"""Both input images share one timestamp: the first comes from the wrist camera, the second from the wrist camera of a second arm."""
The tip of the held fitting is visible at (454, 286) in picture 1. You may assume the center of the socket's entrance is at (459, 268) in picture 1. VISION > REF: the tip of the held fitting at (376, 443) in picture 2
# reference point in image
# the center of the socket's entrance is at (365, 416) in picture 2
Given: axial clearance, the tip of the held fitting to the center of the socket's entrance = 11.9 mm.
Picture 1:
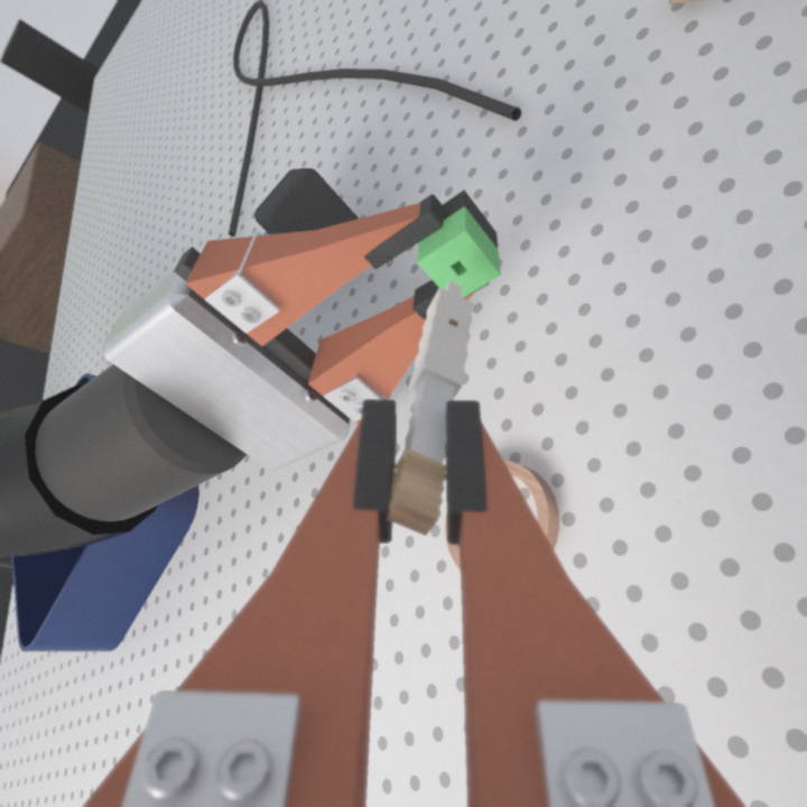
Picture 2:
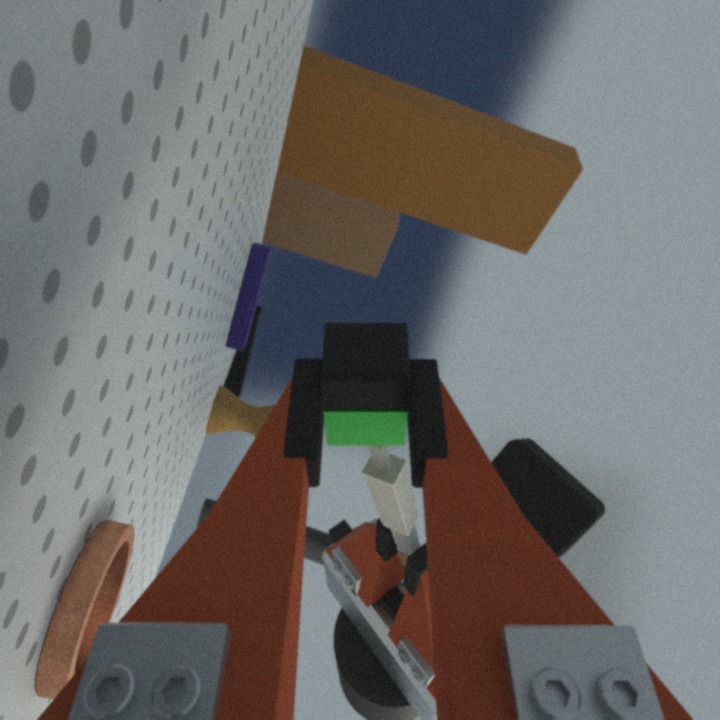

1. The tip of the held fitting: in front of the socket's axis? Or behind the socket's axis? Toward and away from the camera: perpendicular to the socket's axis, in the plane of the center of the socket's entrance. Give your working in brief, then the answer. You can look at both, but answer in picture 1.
Picture 1: tip at (454, 286), socket at (459, 268)
Picture 2: tip at (376, 443), socket at (365, 416)
Let g be the gap along the axis, d the offset away from picture 1's camera, and s the offset to the right in picture 1
s ≈ -1.4 mm
In picture 1 it looks 4.6 mm out along the axis: 0.56 g + 0.83 d + 0.01 s = 4.6
In picture 2 it looks 2.8 mm across the axis (right is positive): -0.82 d - 0.57 s = 2.8
Solving: g = 11.9 mm, d = -2.4 mm
Final answer: In front
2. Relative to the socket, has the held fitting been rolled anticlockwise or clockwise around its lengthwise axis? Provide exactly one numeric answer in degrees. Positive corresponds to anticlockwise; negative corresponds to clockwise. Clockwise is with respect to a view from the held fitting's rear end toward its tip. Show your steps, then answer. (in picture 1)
Across its tip, its midline runs from (447, 283) to (460, 289)
Matched to the socket, that would run from (450, 281) to (458, 292)
So it's rolled about 28° anticlockwise
Final answer: 28
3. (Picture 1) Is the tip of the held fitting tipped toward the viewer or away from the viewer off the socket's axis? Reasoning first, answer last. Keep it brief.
Tip at (454, 286)
50 mm back along its center line: (433, 399)
If it were straight, that would be at (455, 428)
The difference has a component of 26.0 px toward the viewer
At about 3.27 px/mm, that's 26.0 / 3.27 = 8.0 mm
Its rear end leans asin(8.0 / 50) = 9° that way, so its tip points away from the viewer
Final answer: Away
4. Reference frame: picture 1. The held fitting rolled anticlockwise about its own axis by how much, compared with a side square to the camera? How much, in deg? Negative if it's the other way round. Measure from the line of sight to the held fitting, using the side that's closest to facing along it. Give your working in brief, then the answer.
Across its tip, its midline runs from (447, 283) to (460, 289)
Square to the camera, that would run from (447, 285) to (461, 288)
So it's rolled about 17° clockwise
Final answer: -17
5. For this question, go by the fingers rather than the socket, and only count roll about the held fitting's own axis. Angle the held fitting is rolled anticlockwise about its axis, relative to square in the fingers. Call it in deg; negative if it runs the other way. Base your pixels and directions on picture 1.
-25
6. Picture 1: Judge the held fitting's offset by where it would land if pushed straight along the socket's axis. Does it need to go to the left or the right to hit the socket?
right
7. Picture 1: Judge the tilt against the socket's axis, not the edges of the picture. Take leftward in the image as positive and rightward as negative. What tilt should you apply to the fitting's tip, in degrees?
5°
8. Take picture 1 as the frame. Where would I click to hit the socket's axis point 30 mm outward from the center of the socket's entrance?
(460, 338)
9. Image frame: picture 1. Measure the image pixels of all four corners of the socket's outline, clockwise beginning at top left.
(450, 266), (459, 260), (467, 271), (459, 276)
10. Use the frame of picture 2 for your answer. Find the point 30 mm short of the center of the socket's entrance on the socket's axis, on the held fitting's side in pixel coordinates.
(365, 480)
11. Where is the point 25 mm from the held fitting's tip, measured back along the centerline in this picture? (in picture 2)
(391, 489)
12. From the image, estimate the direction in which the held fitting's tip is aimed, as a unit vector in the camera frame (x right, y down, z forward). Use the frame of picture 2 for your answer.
[-0.19, -0.63, -0.75]
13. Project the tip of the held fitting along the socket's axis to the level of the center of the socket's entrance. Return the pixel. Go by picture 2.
(377, 415)
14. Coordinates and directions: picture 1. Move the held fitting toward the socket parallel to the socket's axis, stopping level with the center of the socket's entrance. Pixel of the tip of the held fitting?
(454, 261)
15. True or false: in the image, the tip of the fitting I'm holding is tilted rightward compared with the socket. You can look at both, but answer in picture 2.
False
